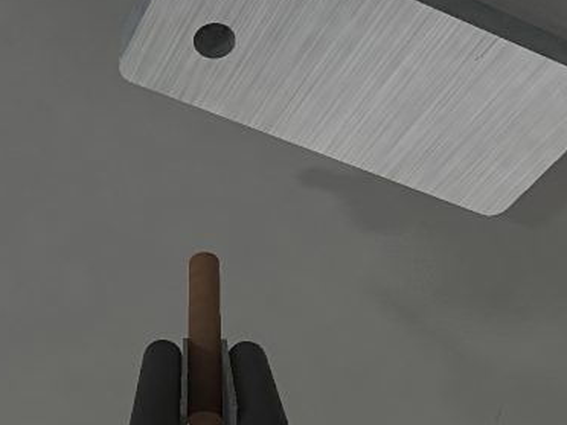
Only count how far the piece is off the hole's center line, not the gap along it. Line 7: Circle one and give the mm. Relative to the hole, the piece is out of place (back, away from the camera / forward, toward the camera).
Back, away from the camera, 27 mm
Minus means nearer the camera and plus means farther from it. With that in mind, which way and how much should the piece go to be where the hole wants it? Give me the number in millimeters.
-27 mm
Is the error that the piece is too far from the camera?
Yes
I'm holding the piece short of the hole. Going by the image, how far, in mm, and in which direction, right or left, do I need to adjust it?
2 mm, right
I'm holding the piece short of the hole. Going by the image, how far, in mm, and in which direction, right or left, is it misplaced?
2 mm, left
